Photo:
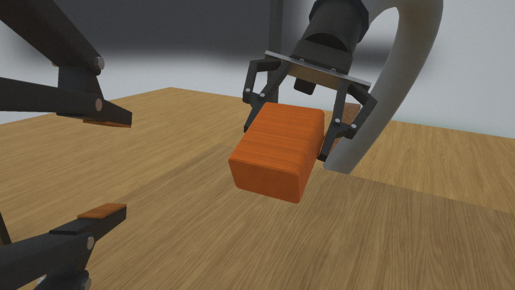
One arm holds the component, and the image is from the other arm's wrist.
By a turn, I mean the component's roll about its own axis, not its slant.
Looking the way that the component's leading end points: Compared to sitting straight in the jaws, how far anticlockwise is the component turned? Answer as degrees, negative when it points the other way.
-15
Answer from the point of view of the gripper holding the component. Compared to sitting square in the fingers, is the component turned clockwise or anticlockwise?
Clockwise
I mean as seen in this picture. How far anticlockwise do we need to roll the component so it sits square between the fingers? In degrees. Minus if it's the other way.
-15
